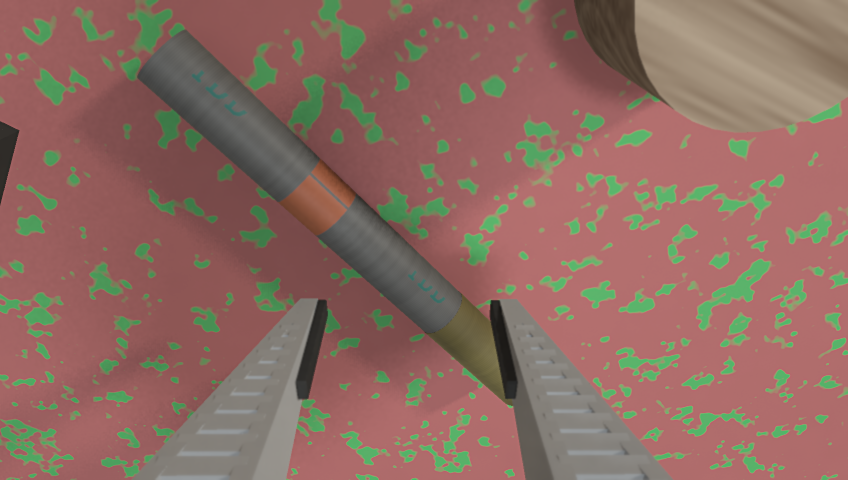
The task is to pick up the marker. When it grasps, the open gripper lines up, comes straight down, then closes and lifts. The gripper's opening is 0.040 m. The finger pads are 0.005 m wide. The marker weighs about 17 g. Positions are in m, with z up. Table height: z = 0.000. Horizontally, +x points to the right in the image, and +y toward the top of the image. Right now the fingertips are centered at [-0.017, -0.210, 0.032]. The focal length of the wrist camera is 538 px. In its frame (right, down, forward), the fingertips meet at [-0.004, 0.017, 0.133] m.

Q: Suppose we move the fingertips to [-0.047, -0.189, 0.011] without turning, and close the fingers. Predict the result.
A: It slips out of the fingers as they lift.

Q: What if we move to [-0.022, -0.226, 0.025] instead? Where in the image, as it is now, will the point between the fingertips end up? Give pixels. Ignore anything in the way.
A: [391, 341]
